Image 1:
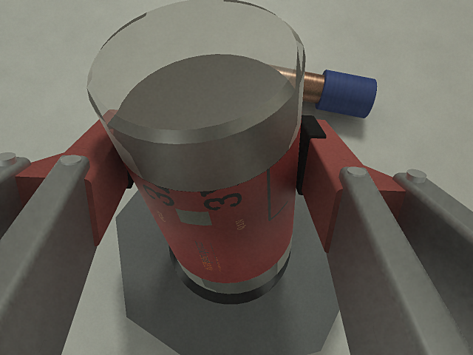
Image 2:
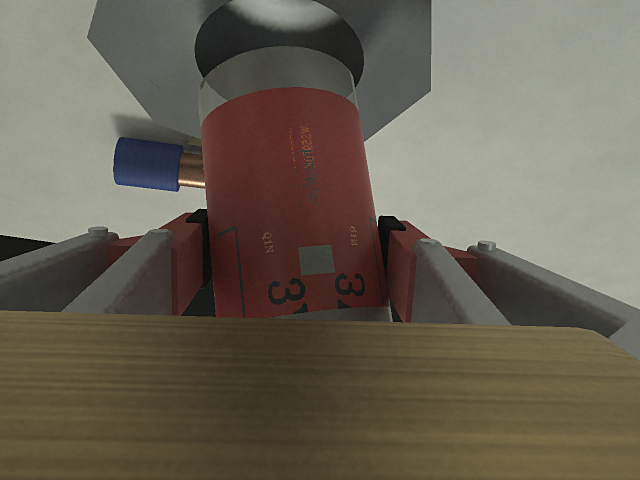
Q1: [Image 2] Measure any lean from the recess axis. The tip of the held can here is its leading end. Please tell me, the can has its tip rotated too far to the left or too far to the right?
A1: Too far to the left.
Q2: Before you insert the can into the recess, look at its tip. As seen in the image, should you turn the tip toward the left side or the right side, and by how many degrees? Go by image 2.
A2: The right side, 10 degrees
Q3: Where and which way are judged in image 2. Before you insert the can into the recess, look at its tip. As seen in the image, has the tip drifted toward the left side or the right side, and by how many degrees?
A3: The left side, 10 degrees
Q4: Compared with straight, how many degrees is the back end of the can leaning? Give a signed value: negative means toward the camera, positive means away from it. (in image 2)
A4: +10°
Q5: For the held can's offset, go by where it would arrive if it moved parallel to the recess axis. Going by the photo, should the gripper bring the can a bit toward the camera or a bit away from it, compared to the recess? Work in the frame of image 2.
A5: A bit away from the camera, 2.1 mm.
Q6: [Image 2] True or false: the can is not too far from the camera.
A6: True
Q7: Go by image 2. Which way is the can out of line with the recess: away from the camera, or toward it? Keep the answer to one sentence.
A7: It is out of line toward the camera.
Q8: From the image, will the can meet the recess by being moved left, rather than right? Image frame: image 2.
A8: No
